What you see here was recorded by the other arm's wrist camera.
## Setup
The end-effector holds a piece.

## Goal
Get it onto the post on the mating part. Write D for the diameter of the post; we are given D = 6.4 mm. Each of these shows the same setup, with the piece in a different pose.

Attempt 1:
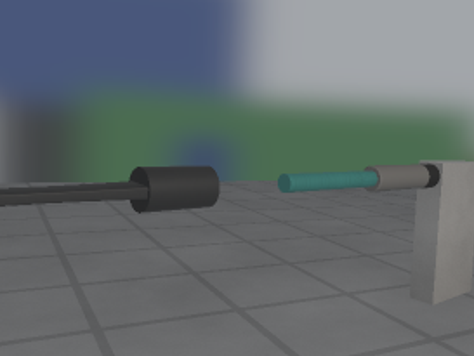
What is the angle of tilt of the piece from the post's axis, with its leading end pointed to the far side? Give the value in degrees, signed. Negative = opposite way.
0

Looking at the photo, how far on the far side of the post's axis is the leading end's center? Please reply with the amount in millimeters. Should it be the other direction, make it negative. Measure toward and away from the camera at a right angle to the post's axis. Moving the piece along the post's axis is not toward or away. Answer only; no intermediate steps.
+1.8

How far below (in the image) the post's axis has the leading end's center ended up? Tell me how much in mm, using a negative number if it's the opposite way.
-0.3

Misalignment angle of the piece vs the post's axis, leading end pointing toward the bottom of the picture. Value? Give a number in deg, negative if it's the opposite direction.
0
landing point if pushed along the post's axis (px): [280, 182]

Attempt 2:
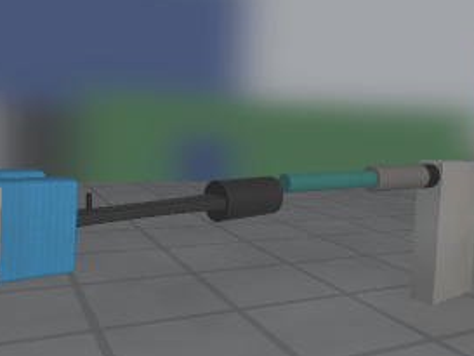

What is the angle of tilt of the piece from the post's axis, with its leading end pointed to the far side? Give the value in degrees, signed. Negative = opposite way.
+1

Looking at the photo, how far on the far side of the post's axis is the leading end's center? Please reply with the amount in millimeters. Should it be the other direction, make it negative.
+0.7

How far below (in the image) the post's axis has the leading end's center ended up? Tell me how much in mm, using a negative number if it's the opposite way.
+3.4

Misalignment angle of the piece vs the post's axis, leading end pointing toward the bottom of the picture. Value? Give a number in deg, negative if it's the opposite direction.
-2
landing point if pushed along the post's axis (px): [283, 193]

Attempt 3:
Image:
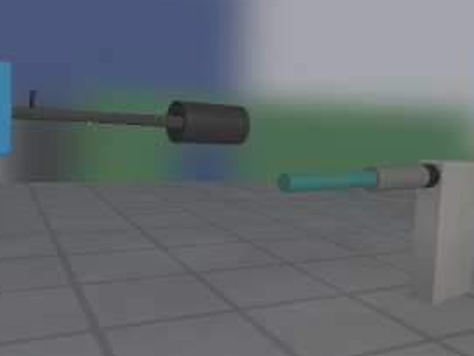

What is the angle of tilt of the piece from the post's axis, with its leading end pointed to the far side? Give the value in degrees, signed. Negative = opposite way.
-4

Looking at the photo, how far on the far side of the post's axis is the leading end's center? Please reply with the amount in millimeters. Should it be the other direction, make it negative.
+3.7

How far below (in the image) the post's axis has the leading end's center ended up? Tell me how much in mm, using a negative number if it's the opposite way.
-18.6

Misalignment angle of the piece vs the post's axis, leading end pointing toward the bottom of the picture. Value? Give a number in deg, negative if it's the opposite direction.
+1
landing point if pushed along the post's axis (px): [276, 127]

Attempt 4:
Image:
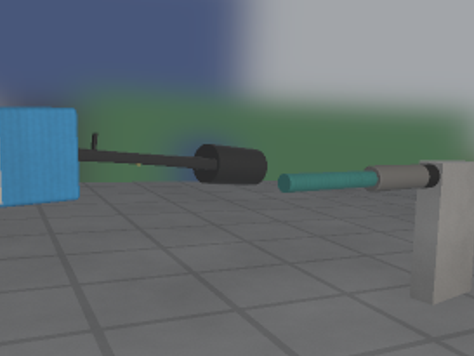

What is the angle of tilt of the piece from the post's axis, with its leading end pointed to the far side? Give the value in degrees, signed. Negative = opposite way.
+8

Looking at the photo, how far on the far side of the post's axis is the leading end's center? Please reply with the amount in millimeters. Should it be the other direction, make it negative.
+11.0

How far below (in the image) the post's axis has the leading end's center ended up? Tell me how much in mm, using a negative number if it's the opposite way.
-5.8

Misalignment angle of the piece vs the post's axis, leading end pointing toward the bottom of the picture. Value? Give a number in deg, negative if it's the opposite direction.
+4
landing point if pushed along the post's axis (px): [262, 167]

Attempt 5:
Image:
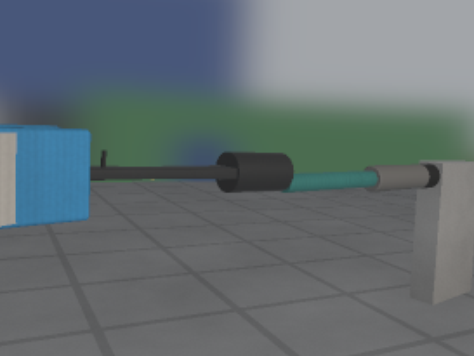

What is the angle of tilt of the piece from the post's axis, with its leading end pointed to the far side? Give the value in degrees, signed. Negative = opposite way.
0

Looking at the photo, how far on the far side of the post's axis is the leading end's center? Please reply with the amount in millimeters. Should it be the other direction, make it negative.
-0.8

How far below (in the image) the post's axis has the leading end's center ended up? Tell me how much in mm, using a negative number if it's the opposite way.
-3.8

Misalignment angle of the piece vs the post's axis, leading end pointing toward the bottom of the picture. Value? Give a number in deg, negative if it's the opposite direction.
+1
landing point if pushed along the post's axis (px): [285, 171]

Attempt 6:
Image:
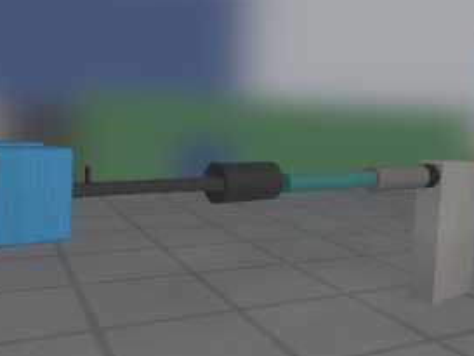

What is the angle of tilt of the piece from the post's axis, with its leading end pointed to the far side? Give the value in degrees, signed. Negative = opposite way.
0

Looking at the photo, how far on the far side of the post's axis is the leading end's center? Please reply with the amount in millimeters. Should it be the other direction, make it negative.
+0.6

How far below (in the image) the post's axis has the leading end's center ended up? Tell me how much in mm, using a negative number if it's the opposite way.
-1.1

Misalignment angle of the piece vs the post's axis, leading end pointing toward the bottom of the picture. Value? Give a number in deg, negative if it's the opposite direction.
0
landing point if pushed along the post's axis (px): [282, 179]

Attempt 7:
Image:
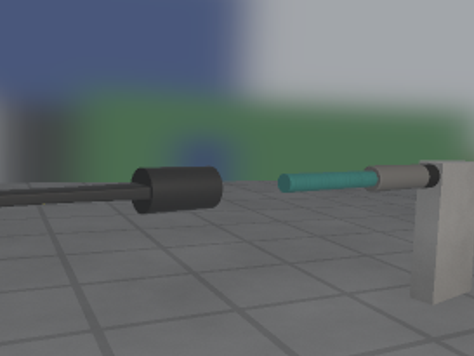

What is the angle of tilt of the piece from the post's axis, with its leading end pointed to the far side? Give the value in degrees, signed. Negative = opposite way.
0

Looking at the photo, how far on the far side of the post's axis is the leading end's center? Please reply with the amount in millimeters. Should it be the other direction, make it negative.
0.0

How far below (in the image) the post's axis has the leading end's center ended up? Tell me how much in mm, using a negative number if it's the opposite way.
0.0

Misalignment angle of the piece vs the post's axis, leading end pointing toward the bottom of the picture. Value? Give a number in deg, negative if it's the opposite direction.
0
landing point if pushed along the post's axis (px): [284, 183]

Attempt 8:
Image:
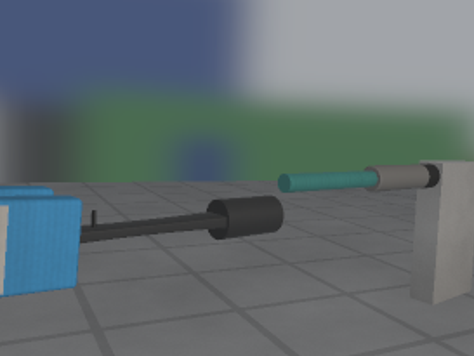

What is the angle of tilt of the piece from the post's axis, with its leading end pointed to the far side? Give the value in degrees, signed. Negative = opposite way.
0

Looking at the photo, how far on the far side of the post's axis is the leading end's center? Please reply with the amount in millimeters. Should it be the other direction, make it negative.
+4.3

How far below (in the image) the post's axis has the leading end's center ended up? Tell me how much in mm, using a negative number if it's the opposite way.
+9.7

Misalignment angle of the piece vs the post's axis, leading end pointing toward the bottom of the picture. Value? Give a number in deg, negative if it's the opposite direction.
0
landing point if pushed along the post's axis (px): [277, 213]
